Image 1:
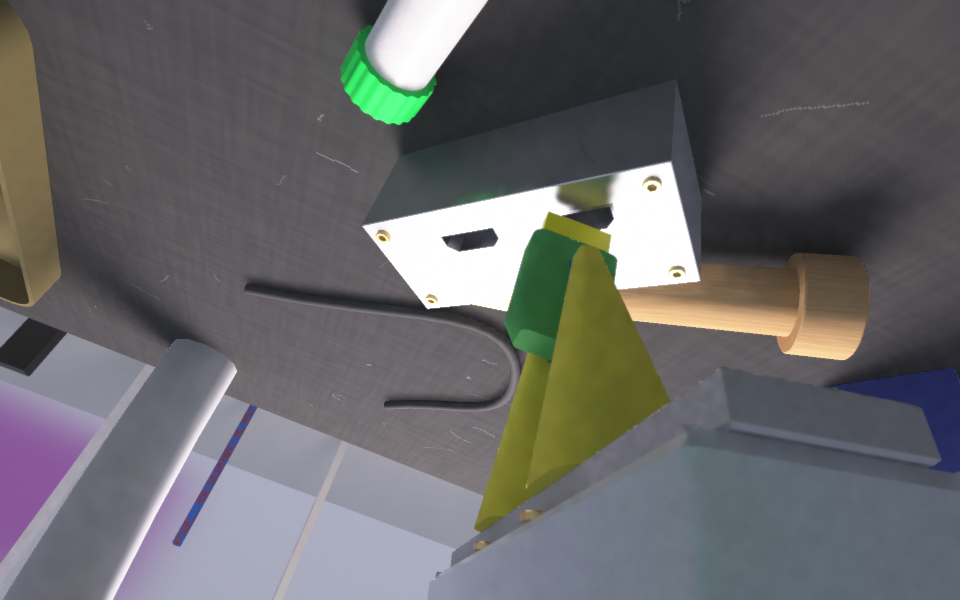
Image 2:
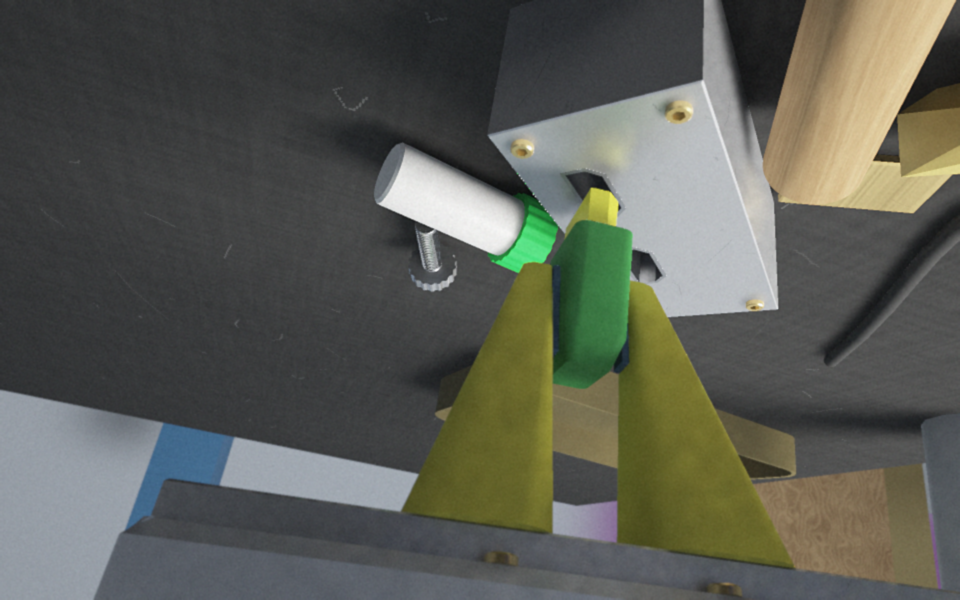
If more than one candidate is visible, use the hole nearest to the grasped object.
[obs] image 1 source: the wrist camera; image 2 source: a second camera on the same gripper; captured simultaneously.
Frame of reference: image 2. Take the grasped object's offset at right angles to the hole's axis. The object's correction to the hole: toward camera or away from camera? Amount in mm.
Toward camera, 0.9 mm.
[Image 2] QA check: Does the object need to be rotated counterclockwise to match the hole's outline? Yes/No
Yes
